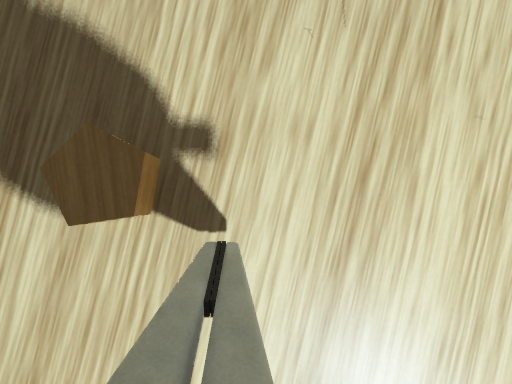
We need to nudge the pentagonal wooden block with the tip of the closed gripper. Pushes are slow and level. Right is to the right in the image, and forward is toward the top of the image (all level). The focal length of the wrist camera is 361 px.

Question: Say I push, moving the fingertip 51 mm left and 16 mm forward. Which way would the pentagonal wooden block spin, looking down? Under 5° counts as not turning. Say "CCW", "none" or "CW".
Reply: CW
